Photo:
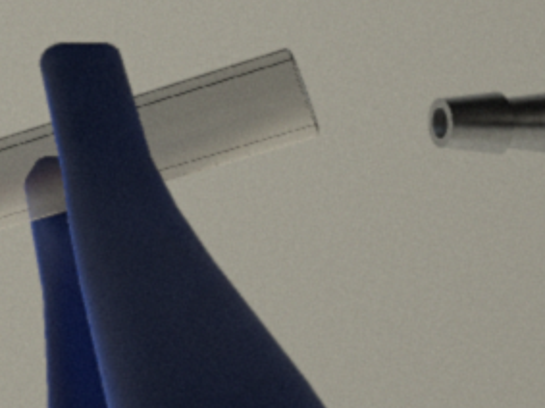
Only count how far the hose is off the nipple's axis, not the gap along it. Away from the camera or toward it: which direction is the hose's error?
Toward the camera.
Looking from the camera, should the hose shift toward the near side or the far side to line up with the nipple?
Far side
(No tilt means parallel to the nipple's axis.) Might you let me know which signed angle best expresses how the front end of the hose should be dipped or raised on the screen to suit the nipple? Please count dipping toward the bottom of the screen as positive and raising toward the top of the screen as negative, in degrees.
+18°
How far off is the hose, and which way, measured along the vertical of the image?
3.2 mm toward the top
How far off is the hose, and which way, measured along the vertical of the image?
3.2 mm toward the top
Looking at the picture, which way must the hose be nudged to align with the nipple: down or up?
Down
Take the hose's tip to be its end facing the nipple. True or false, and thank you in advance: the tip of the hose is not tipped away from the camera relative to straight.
True
